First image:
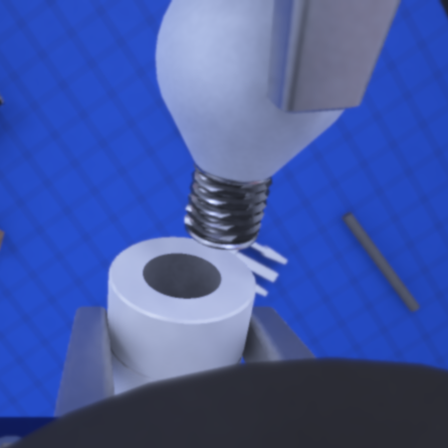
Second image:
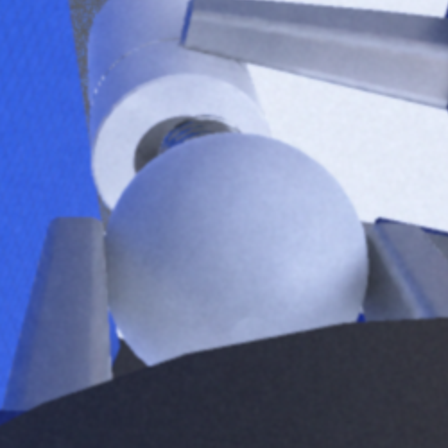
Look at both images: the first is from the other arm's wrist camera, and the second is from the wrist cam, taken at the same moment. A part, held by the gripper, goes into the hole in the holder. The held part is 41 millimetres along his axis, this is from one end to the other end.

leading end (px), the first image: (220, 231)
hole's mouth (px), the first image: (181, 274)
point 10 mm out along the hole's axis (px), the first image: (187, 223)
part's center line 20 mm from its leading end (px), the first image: (245, 110)
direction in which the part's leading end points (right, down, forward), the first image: [-0.05, 0.82, 0.58]
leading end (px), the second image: (203, 157)
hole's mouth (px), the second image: (182, 160)
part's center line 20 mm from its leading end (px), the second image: (223, 230)
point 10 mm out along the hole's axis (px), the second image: (189, 196)
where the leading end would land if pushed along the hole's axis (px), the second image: (196, 127)
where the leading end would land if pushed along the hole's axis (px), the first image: (213, 277)

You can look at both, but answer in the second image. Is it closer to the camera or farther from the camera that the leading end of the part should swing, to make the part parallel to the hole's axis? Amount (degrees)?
3 degrees closer

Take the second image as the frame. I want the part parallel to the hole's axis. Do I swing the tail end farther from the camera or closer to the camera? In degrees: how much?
3 degrees farther

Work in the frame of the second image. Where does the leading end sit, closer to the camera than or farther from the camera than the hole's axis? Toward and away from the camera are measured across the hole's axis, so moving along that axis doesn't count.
closer

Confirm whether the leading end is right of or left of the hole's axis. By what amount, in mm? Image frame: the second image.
3 mm right

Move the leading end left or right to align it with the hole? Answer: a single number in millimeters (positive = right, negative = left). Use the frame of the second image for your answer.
-3

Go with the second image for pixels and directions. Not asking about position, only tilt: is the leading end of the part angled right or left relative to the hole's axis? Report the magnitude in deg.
1 degree left
